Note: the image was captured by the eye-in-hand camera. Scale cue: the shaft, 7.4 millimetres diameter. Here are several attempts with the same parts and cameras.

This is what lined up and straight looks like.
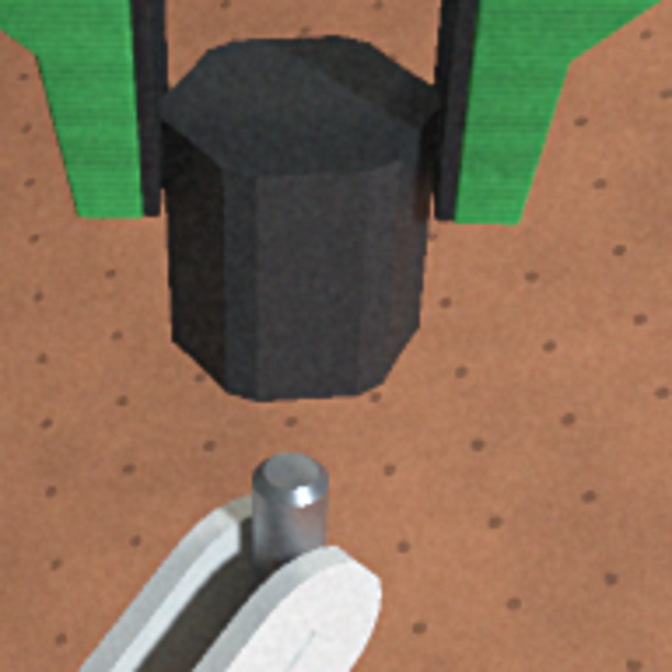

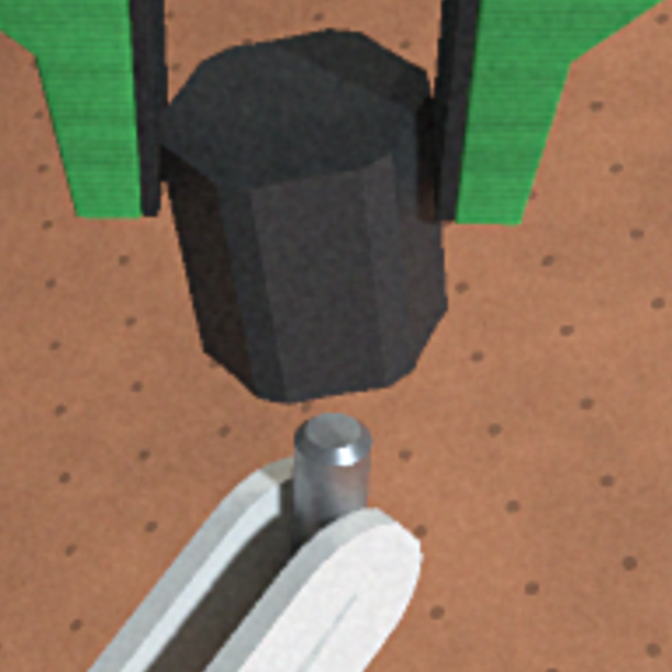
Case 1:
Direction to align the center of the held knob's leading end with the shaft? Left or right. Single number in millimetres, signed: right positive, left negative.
+1.3
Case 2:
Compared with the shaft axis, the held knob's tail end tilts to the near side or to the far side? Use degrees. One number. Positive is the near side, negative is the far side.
+2.3
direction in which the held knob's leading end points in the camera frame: [0.15, 0.64, 0.75]
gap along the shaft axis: 13.5 mm

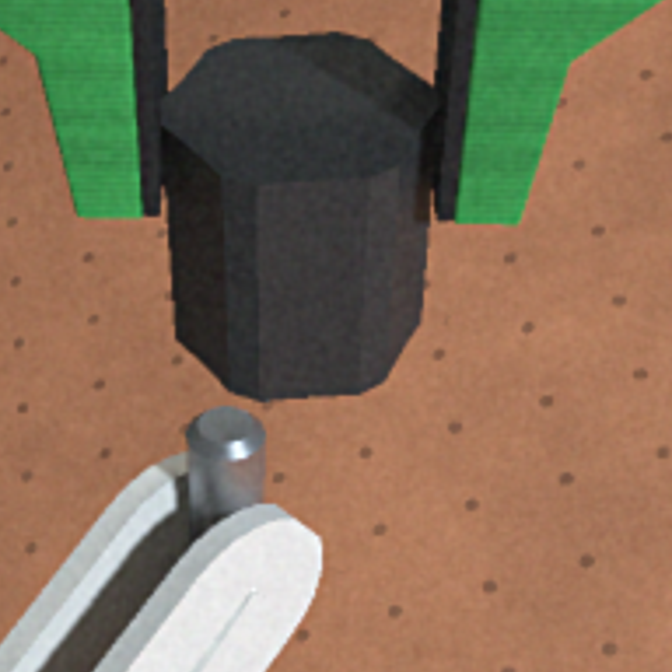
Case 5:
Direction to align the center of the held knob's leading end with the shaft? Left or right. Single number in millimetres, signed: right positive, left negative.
-6.4
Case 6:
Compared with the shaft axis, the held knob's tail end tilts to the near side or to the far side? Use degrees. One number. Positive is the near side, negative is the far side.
+2.4
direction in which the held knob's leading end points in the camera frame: [0.02, 0.64, 0.77]
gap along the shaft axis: 11.7 mm

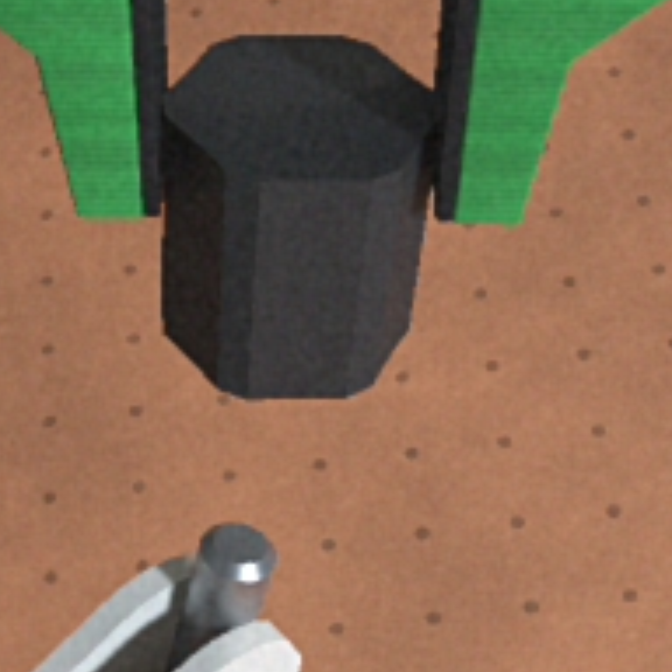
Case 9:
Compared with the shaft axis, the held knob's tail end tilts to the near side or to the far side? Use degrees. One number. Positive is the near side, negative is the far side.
+1.9
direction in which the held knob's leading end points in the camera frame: [-0.04, 0.64, 0.76]
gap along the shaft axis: 19.5 mm

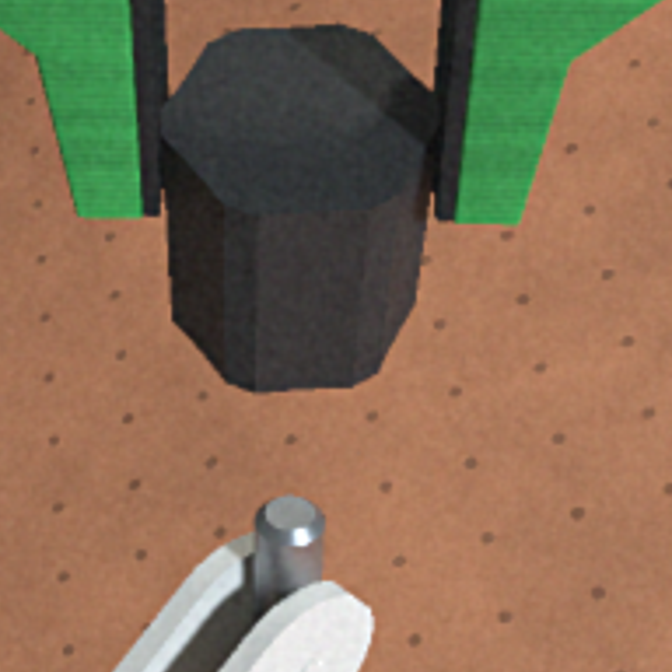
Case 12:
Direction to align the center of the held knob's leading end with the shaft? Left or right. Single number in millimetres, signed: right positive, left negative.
+0.2
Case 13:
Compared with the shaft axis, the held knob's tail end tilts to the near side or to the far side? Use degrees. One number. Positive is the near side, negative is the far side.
+12.5
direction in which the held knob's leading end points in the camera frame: [0.00, 0.49, 0.87]
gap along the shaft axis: 30.2 mm

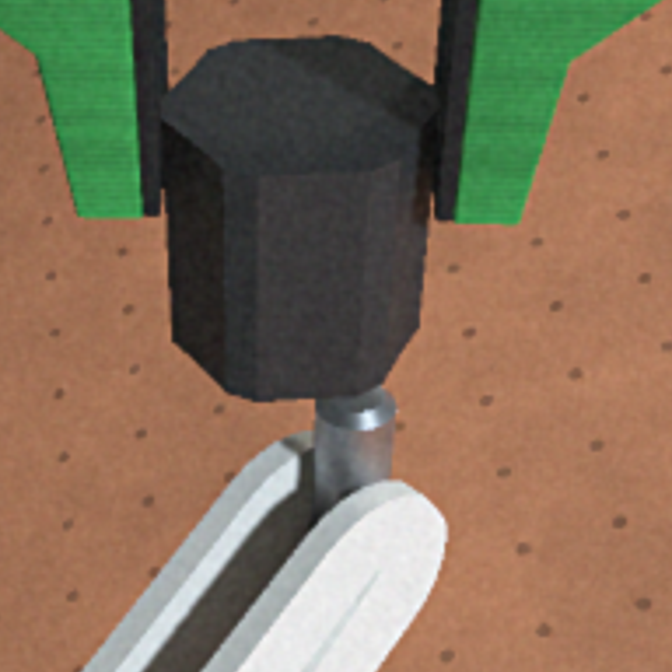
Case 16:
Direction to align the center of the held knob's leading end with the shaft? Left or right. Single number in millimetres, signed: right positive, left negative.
+5.7
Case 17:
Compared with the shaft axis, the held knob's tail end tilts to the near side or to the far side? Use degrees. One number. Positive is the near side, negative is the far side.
+3.1
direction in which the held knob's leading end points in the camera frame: [0.01, 0.67, 0.74]
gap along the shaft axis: 7.1 mm

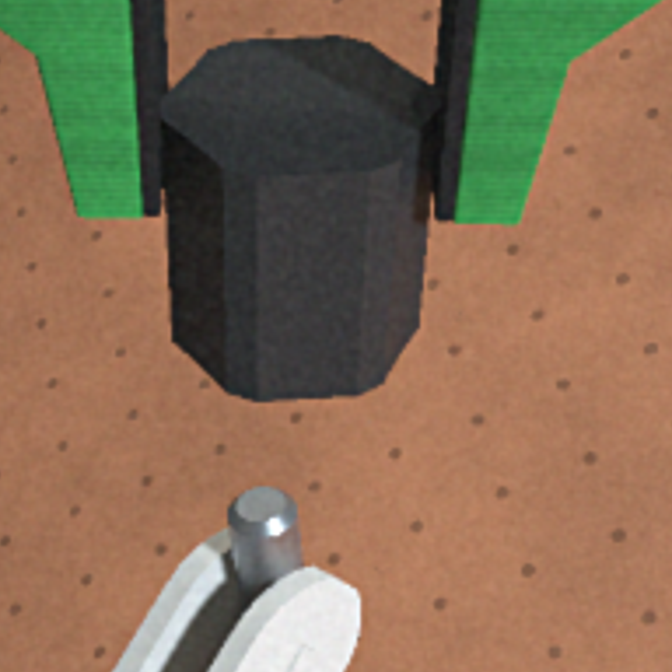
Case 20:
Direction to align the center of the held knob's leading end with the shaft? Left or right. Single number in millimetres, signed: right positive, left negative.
-5.1
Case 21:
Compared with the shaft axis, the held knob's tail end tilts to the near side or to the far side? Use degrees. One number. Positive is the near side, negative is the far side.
-0.6
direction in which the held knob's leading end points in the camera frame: [0.01, 0.67, 0.74]
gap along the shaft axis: 29.0 mm
